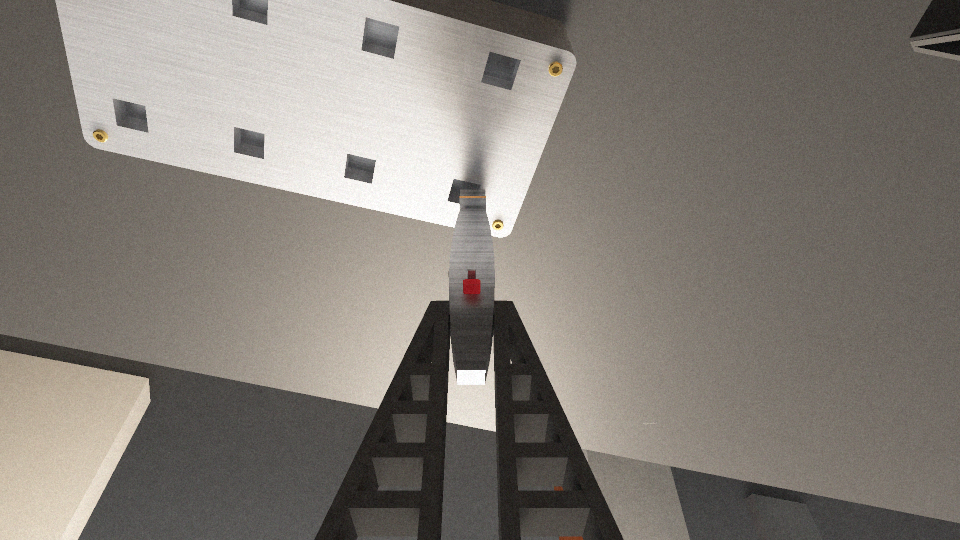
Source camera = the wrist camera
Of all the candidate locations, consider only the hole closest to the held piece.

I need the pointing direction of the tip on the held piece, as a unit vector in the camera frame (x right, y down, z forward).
[0.00, -0.66, 0.75]
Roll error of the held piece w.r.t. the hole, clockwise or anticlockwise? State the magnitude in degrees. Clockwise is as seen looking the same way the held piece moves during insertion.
Anticlockwise, 15 degrees
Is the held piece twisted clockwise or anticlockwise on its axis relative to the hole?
Anticlockwise
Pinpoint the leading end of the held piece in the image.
[472, 199]
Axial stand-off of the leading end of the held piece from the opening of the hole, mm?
0.9 mm
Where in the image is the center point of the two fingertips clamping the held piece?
[471, 315]
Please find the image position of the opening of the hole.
[463, 193]
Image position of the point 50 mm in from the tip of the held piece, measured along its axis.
[471, 304]
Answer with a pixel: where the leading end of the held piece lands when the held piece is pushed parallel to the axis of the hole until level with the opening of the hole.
[472, 197]
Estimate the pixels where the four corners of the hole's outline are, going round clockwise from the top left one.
[453, 178], [480, 184], [473, 207], [447, 201]
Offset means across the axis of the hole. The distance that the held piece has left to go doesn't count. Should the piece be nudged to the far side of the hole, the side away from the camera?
No
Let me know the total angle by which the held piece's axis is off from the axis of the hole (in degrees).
0 degrees
